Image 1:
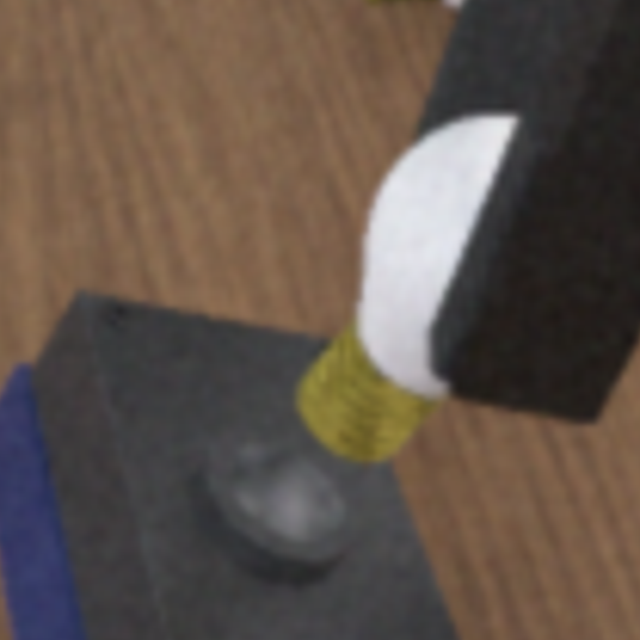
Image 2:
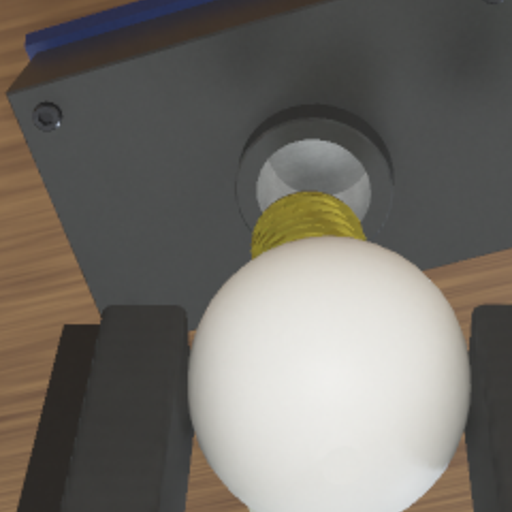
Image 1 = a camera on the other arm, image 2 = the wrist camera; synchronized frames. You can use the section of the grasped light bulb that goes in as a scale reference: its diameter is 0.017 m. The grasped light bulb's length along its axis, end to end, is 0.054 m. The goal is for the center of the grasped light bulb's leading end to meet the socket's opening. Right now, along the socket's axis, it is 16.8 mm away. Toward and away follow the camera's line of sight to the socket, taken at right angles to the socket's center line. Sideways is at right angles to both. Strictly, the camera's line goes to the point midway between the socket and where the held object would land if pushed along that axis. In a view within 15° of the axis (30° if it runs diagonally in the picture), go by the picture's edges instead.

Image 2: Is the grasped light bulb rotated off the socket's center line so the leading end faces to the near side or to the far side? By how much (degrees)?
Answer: 3 degrees to the far side
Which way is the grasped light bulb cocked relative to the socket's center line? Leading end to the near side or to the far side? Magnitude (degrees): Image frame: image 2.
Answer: 3 degrees to the far side
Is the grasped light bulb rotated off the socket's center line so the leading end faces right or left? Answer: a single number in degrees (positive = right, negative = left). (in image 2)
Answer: -7
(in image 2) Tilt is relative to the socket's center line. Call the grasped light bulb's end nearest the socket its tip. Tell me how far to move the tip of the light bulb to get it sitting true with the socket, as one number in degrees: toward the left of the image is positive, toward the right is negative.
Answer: -7°
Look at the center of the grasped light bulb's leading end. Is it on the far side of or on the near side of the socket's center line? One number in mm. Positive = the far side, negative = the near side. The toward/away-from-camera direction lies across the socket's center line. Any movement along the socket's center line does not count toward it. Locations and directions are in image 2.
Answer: -0.4
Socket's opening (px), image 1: (286, 492)
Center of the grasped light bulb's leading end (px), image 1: (346, 416)
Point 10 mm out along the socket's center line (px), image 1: (320, 447)
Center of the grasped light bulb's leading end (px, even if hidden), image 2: (307, 240)
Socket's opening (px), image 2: (313, 192)
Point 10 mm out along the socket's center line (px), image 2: (309, 221)
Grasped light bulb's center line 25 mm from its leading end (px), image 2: (320, 327)
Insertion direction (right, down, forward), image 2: [0.04, -0.32, 0.95]
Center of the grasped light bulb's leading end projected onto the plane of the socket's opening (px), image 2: (313, 190)
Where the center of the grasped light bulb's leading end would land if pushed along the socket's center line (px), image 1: (288, 493)
